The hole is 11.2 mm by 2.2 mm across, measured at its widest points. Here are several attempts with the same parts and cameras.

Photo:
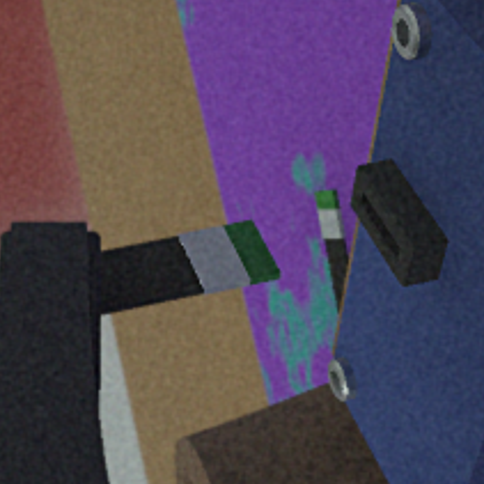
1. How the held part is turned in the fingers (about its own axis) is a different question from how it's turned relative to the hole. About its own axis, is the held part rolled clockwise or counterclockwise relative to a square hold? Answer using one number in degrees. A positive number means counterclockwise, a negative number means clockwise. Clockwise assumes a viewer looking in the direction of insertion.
0

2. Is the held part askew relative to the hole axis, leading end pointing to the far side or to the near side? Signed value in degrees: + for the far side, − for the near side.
0
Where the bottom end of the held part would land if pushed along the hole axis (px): [378, 225]
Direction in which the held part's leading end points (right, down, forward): [0.96, -0.19, 0.20]

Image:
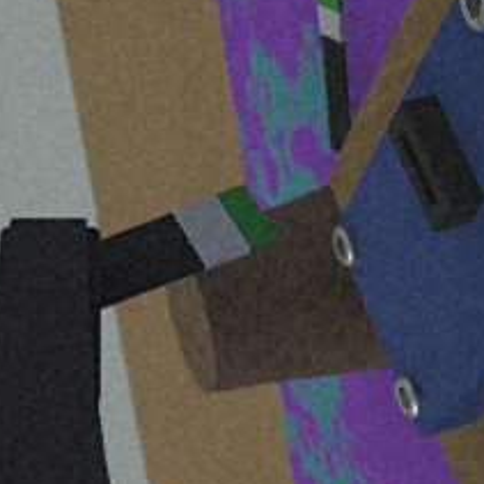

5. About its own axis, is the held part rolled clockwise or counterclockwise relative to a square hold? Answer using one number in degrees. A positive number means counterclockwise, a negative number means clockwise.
-1

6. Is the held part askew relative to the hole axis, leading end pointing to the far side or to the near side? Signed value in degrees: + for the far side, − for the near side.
-2
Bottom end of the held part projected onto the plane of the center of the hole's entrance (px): [423, 172]
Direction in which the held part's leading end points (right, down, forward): [0.92, -0.35, 0.16]

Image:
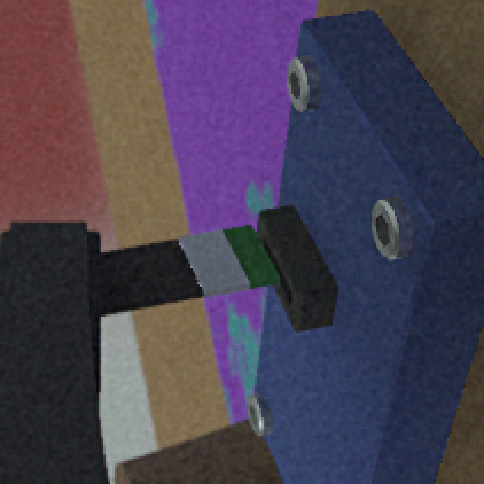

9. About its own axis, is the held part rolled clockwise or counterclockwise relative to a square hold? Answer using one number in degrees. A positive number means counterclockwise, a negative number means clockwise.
0

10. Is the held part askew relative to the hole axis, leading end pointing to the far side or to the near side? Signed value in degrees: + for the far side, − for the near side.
3
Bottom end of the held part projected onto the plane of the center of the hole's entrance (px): [284, 249]
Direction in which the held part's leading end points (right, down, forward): [0.96, -0.17, 0.23]

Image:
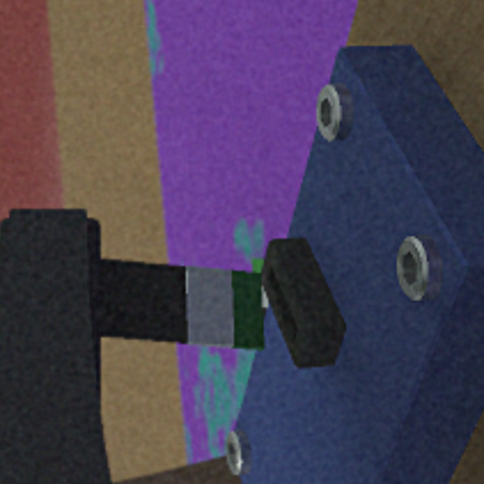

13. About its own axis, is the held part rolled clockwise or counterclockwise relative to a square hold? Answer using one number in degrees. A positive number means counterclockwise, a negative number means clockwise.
-25

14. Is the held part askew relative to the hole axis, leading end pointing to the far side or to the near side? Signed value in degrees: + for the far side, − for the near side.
2
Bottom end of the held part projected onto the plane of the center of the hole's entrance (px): [278, 310]
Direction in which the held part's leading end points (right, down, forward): [0.97, 0.10, 0.23]

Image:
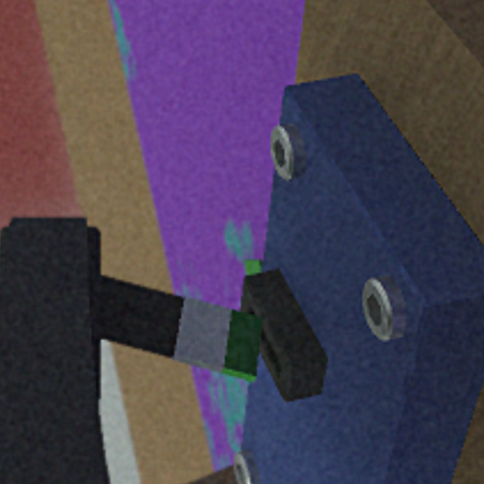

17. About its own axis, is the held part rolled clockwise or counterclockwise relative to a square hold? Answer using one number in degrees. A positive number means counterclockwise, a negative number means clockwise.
3

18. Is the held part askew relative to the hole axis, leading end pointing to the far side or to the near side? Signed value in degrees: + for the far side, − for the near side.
-8
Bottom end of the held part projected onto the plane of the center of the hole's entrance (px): [282, 343]
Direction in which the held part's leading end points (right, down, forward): [0.96, 0.26, 0.01]

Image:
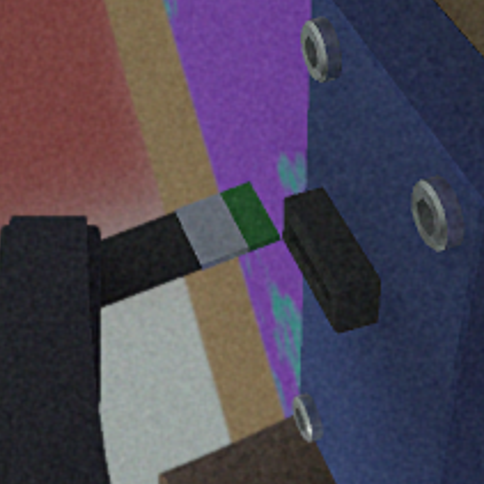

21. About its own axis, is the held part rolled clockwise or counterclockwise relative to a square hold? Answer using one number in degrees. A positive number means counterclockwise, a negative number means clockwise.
0

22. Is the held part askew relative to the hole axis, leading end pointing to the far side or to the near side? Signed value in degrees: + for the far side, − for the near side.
-6
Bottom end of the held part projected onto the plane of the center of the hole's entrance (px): [270, 208]
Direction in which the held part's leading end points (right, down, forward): [0.93, -0.36, 0.03]
